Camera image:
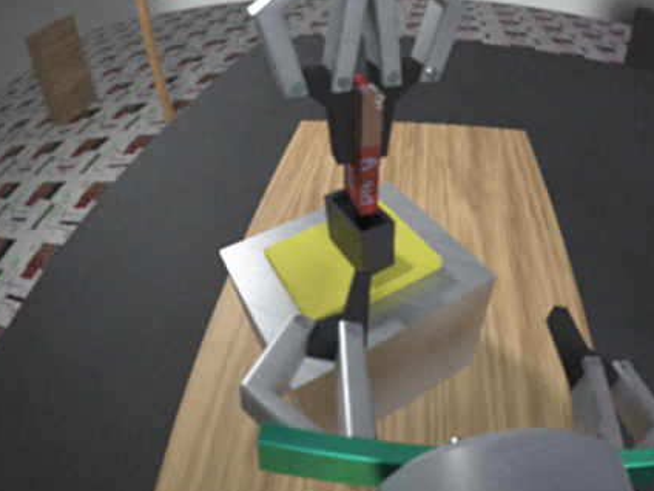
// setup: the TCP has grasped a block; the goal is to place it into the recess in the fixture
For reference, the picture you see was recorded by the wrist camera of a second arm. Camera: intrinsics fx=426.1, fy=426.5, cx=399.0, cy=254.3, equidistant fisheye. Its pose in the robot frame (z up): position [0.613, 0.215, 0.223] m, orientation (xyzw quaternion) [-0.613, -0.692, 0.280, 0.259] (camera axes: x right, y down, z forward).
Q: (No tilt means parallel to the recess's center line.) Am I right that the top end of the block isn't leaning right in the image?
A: No
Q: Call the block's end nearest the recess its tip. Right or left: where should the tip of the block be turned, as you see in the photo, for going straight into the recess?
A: right
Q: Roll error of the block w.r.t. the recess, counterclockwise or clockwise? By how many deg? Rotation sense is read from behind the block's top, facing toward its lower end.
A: 11° clockwise
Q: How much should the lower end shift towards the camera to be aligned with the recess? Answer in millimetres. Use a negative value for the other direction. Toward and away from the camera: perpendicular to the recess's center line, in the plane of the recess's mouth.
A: -1.8
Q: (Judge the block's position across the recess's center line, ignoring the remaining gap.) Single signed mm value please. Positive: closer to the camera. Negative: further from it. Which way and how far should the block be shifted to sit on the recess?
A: -1.8
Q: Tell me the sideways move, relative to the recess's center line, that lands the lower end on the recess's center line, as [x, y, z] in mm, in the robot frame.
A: [-1.6, -1.3, 0.0]
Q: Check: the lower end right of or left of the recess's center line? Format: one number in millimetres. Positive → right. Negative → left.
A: 1.0
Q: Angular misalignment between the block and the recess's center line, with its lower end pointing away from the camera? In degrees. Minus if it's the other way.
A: -2
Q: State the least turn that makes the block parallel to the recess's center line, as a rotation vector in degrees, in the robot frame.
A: [3, 2, 0]
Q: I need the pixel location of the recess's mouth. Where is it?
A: (357,207)
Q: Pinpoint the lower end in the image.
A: (359,199)
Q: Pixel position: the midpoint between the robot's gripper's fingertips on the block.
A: (359,155)
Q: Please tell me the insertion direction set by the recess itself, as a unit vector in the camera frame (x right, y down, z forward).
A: [-0.01, 0.70, 0.71]
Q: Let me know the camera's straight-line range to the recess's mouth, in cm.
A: 17.7 cm
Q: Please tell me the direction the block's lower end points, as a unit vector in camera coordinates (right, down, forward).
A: [-0.06, 0.73, 0.68]
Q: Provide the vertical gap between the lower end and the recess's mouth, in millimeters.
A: 5.8
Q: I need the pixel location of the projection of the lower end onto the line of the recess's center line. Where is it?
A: (357,196)
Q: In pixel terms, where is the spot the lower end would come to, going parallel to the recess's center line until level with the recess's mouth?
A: (360,210)
